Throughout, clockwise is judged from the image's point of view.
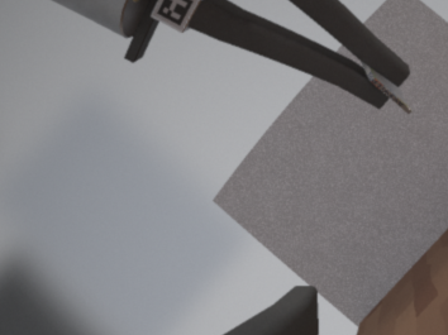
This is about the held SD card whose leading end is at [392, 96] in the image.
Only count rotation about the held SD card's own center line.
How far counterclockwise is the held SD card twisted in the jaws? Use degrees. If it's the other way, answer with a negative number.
-9
